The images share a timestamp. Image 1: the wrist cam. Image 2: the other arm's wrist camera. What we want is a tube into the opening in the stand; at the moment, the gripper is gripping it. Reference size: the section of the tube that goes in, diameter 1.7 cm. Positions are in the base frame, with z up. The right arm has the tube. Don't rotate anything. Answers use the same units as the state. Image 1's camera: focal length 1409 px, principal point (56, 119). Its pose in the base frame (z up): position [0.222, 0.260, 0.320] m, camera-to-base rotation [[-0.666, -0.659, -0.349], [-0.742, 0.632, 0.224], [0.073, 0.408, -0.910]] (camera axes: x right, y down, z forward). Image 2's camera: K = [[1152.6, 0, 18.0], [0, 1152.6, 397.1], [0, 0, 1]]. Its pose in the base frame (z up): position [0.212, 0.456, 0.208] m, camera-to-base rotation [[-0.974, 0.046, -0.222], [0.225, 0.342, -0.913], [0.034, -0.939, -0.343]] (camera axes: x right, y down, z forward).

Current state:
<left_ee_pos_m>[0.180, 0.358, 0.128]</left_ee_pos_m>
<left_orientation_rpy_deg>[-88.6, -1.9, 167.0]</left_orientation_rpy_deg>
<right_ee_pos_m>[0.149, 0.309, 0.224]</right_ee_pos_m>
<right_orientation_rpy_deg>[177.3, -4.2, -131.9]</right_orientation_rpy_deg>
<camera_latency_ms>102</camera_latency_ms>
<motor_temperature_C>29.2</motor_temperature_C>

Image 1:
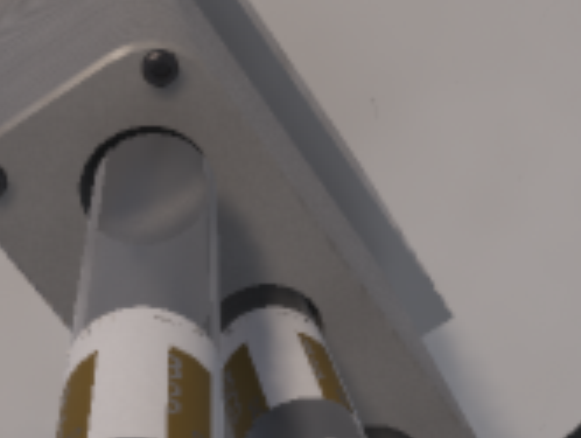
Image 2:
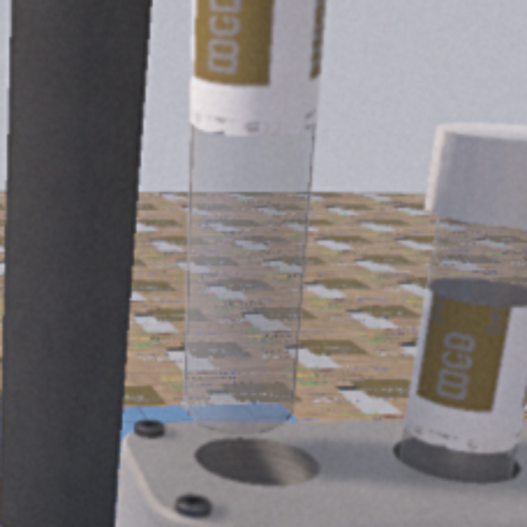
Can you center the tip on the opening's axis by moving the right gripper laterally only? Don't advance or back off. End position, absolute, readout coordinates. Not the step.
[0.146, 0.312, 0.224]
